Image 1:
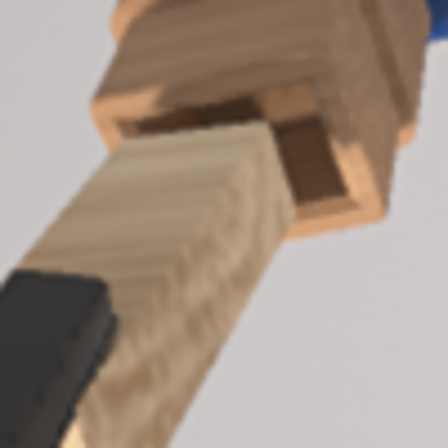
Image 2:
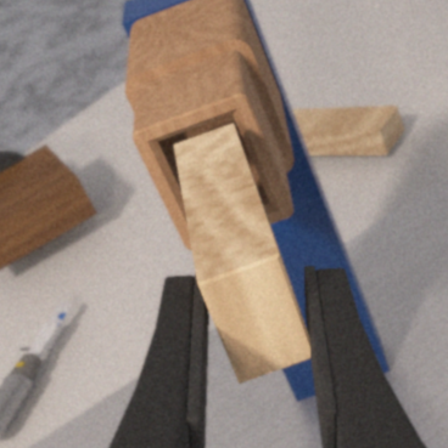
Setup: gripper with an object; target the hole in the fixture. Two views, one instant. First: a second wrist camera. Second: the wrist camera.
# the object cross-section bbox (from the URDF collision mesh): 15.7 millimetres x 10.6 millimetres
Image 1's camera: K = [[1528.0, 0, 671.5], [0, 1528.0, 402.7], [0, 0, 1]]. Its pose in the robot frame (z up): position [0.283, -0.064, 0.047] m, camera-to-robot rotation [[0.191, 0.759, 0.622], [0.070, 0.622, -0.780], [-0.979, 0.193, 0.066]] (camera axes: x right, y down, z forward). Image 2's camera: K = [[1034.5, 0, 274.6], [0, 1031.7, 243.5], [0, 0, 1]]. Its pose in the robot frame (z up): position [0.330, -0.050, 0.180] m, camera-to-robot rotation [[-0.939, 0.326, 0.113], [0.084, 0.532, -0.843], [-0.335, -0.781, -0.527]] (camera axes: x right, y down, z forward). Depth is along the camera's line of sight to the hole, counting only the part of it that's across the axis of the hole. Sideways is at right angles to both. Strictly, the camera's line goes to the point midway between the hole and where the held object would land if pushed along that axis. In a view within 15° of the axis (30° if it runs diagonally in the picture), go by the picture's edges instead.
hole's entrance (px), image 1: (242, 164)
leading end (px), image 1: (211, 176)
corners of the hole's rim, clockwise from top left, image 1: (130, 125), (306, 88), (349, 200), (182, 235)
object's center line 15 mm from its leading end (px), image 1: (164, 244)
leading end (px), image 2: (218, 174)
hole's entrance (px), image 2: (215, 176)
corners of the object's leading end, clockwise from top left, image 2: (173, 144), (233, 122), (262, 203), (205, 224)
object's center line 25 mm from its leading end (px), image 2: (234, 233)
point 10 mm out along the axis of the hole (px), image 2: (217, 205)
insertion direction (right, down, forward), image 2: [-0.08, -0.53, 0.84]
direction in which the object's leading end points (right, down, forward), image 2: [-0.14, -0.41, 0.90]
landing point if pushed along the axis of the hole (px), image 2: (218, 163)
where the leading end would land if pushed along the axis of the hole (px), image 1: (217, 157)
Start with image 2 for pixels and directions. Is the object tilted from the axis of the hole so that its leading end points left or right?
left
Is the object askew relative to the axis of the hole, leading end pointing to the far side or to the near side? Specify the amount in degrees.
7° to the far side
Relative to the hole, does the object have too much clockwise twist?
Yes.
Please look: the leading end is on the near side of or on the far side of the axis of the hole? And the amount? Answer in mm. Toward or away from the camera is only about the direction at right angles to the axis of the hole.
2.5 mm to the near side
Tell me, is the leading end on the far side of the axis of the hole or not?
no
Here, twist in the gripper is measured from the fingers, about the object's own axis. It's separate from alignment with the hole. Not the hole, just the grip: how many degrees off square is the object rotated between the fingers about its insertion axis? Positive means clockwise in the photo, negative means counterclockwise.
-16°
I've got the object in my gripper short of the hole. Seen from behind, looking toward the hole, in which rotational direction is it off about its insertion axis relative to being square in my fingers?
Counter-clockwise
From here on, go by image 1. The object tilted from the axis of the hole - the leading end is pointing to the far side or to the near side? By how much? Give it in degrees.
1° to the far side
